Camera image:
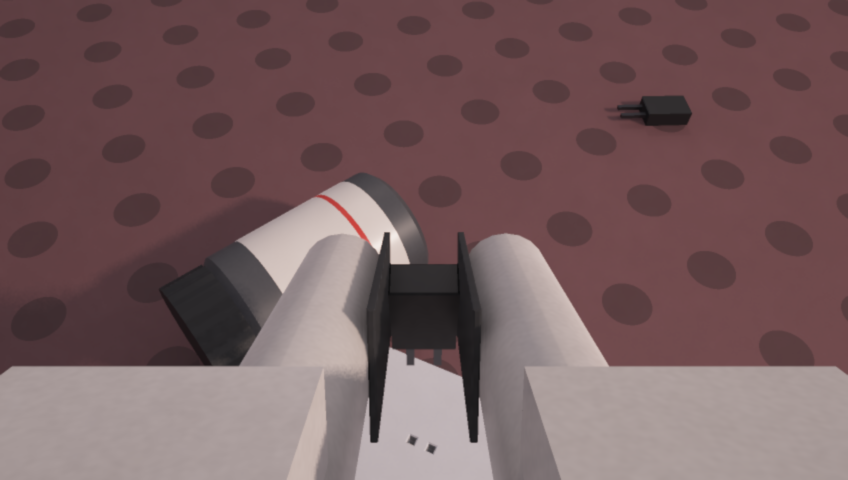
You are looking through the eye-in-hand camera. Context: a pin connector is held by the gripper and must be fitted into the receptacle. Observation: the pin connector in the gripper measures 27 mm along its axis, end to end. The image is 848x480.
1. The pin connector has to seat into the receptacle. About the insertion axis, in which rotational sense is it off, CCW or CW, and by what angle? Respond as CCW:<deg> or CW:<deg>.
CCW:24
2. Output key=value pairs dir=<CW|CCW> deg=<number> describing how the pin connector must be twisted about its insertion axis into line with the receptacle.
dir=CW deg=24
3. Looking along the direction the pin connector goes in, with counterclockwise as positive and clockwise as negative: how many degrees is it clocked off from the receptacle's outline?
24°
